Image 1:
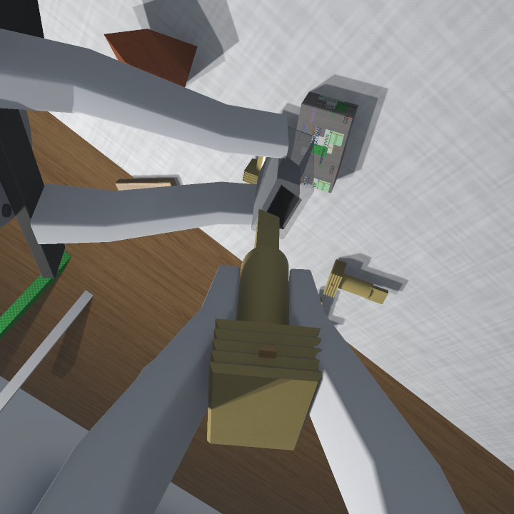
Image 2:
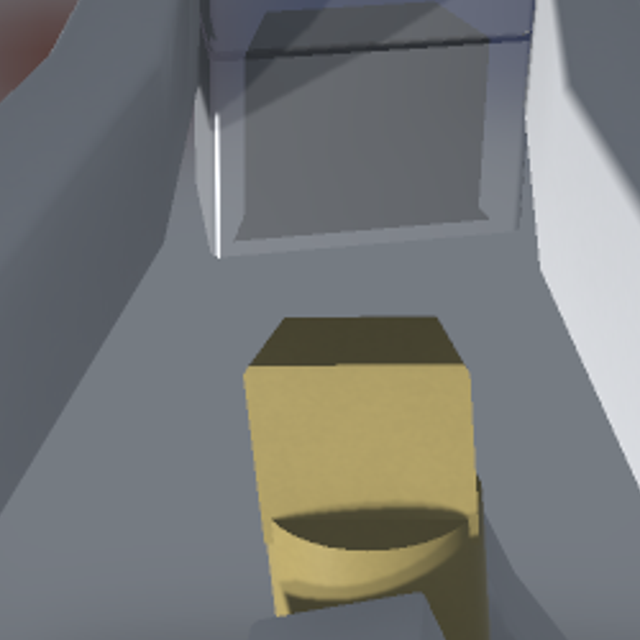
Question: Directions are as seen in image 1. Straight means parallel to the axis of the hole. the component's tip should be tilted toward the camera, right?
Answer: yes

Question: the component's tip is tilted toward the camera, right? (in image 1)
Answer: no

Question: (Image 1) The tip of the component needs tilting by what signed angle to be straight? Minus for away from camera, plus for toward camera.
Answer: +6°

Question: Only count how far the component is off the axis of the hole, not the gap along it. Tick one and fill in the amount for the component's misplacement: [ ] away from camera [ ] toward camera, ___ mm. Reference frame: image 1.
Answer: Toward camera, 1 mm

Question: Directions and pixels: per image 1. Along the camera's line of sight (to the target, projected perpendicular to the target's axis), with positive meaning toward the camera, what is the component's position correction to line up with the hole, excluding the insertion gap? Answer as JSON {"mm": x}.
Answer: {"mm": -1}

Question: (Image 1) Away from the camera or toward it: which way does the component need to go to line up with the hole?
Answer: away

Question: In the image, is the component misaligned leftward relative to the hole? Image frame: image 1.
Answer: Yes

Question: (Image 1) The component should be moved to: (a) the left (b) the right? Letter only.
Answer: b

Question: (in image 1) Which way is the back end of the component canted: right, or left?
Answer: It's canted right.

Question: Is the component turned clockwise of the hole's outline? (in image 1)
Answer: No.

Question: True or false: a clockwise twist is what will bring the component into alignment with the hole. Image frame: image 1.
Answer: True

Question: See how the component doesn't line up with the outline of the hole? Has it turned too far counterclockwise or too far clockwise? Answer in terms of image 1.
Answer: counterclockwise
